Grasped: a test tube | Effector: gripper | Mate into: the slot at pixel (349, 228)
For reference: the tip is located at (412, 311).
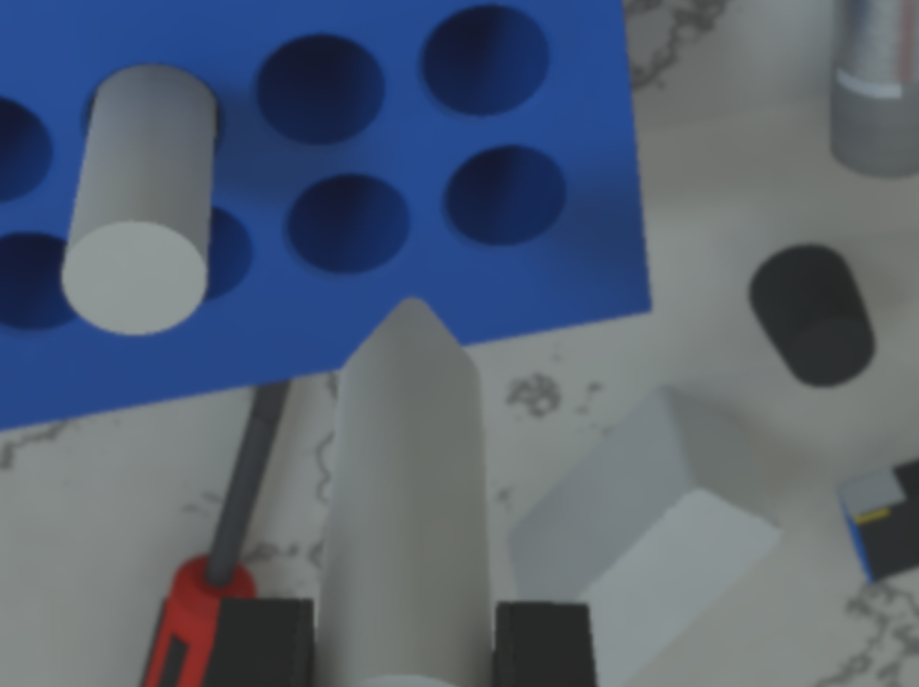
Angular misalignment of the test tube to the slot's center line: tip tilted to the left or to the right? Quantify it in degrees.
5.5 degrees right

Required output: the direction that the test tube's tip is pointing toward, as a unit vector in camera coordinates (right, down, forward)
[-0.02, -0.43, 0.90]

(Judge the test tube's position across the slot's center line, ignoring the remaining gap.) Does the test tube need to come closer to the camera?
No.

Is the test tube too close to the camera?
Yes.

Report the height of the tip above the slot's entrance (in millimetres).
30

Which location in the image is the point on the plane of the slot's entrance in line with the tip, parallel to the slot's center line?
(393, 168)

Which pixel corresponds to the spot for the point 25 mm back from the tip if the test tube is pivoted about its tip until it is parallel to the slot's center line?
(432, 464)

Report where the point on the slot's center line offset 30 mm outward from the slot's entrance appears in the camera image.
(361, 375)

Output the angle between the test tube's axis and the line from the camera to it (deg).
36.5

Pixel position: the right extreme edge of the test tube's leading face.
(429, 310)

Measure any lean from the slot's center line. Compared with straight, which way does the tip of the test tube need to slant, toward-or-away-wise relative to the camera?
Toward the camera

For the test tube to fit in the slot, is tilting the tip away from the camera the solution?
No

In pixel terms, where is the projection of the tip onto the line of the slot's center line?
(362, 377)

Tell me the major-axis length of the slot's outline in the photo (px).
123

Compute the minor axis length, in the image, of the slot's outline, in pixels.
100

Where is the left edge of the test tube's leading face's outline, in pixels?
(395, 312)

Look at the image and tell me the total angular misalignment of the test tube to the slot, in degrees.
6.4
